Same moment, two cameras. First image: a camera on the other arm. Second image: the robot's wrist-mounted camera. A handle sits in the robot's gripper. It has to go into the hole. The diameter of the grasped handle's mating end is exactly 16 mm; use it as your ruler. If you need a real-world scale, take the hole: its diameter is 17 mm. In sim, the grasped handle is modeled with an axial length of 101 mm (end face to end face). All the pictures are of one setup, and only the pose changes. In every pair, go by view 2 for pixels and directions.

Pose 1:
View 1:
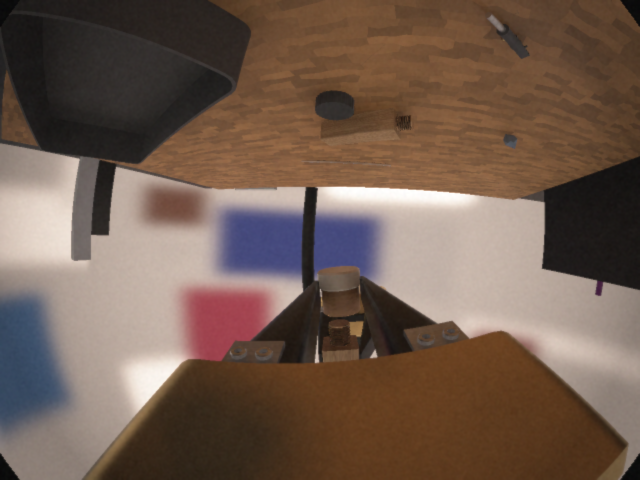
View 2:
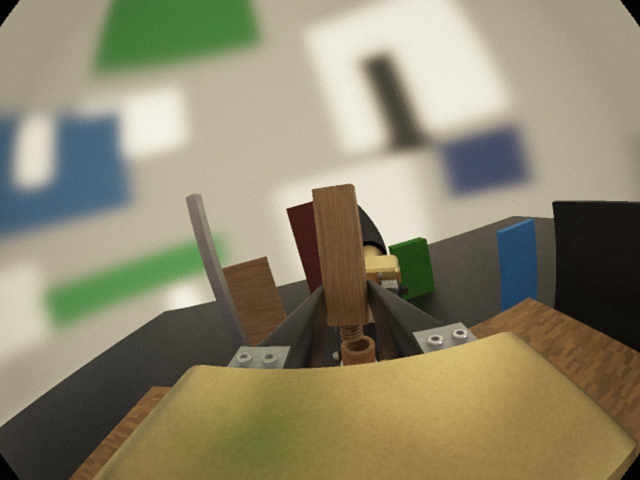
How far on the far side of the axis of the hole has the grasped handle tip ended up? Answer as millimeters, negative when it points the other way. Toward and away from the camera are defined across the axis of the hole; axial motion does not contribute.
-6.6

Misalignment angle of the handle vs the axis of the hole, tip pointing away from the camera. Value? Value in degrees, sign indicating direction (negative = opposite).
-2
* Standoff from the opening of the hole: 11.7 mm

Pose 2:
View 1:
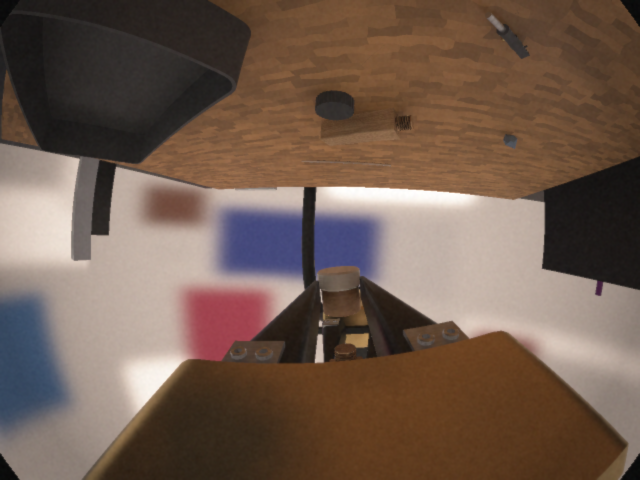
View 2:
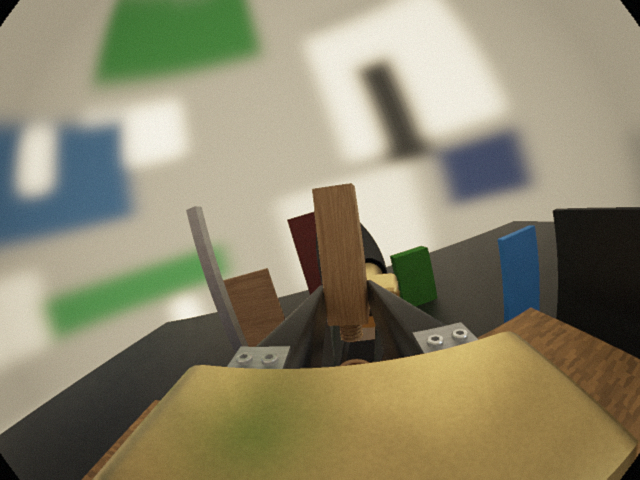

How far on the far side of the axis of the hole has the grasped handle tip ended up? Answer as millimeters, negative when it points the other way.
0.0

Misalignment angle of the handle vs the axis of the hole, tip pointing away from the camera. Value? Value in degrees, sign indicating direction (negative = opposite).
0
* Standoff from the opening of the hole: 29.2 mm

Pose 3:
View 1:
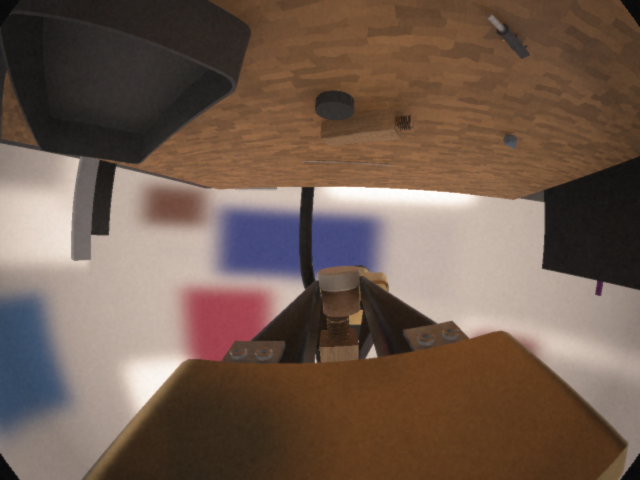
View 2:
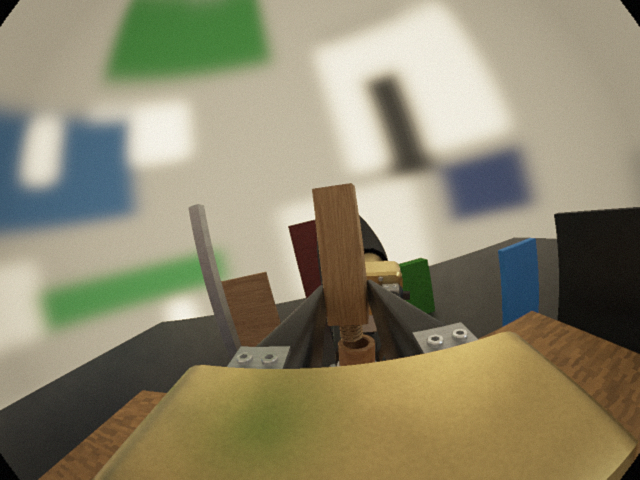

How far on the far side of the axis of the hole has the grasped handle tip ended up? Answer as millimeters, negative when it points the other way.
2.3

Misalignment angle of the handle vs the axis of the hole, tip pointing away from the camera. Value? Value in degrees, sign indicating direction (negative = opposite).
3
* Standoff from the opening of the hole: 3.4 mm

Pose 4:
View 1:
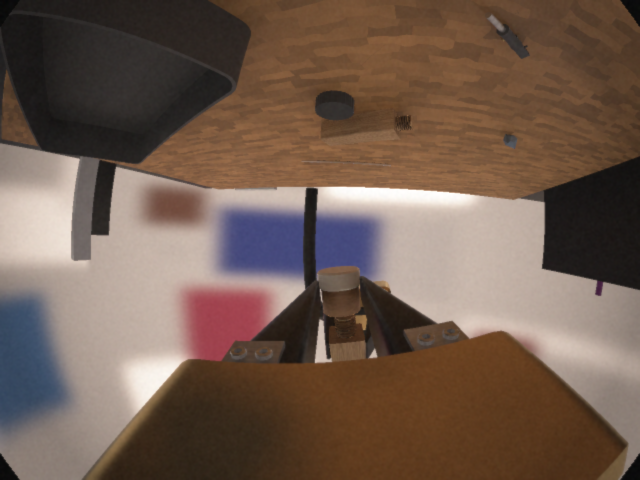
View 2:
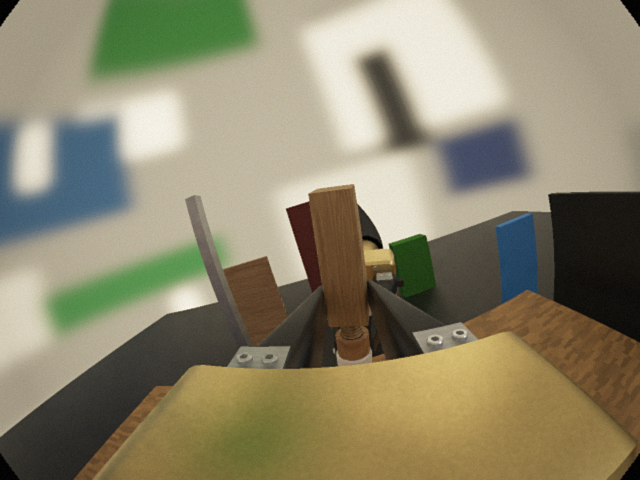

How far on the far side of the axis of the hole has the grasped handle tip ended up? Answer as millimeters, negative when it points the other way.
-9.2

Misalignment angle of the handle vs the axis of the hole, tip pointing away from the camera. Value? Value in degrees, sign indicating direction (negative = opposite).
8
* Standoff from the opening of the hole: 6.4 mm
